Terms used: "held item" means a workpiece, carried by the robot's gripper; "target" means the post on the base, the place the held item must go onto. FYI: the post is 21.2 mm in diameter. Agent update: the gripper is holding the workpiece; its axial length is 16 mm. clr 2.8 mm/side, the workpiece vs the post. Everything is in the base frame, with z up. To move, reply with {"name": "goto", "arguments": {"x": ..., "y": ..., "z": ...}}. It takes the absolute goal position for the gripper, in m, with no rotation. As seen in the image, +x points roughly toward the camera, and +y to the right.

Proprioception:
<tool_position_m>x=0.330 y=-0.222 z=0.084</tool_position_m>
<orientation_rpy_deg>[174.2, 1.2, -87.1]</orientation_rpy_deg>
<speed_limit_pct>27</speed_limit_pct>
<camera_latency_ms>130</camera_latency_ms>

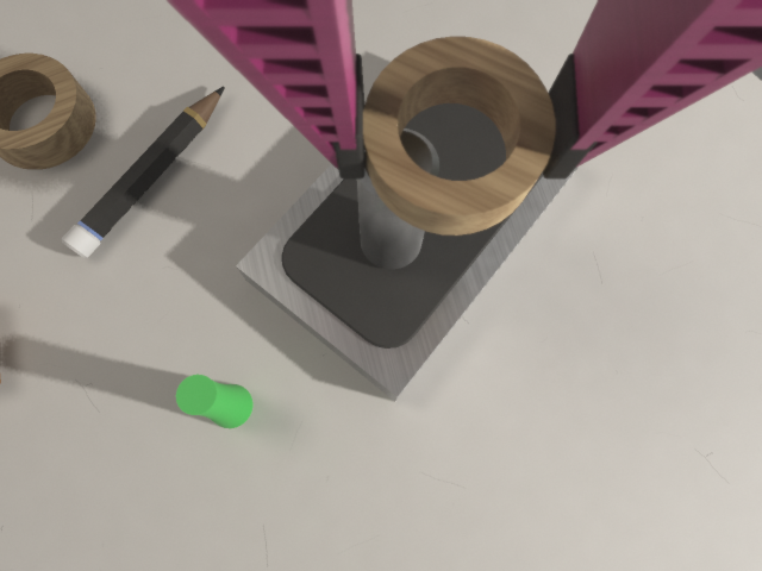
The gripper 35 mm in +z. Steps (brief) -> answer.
Now at x=0.330 y=-0.222 z=0.084
Move by x=0.000 y=0.000 z=0.035
x: 0.330 + 0.000 = 0.330
y: -0.222 + 0.000 = -0.222
z: 0.084 + 0.035 = 0.119
=> {"name": "goto", "arguments": {"x": 0.330, "y": -0.222, "z": 0.119}}
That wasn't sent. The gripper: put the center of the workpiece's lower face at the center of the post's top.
{"name": "goto", "arguments": {"x": 0.331, "y": -0.235, "z": 0.082}}
